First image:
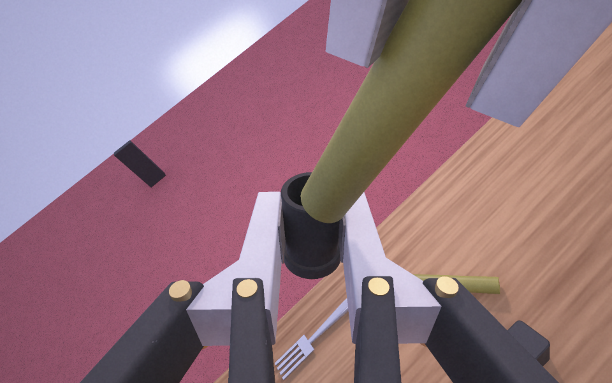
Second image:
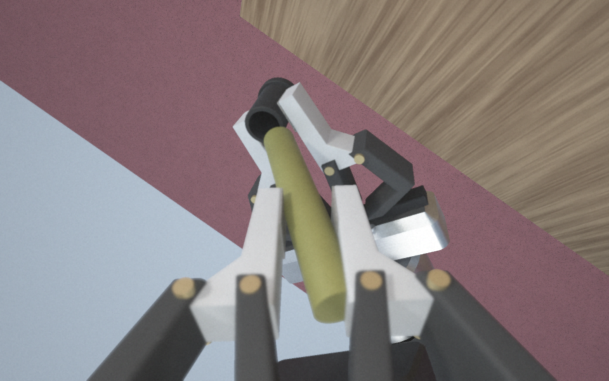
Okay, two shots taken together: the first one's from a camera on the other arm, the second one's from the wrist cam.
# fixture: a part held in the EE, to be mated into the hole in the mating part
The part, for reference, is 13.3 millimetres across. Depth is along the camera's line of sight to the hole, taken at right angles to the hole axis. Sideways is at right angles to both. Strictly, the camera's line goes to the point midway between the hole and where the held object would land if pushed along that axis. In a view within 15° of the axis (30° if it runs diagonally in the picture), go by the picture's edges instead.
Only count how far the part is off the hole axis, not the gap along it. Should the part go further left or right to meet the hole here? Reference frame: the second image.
left
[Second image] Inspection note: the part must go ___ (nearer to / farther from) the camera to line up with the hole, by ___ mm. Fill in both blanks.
Nearer to, 1.2 mm
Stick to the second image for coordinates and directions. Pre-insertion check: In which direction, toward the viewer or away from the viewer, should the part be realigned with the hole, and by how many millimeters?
Toward the viewer, 1.2 mm
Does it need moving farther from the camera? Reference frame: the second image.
No.
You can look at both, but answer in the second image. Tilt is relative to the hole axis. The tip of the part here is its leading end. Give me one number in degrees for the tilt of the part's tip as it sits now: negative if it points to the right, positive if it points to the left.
+20.8°
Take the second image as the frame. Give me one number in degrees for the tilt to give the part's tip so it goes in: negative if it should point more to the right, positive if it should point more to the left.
-20.8°
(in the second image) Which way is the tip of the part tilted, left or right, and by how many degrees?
Left, 20.8 degrees
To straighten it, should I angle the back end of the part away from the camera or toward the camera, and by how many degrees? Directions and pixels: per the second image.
Away from the camera, 11.2 degrees
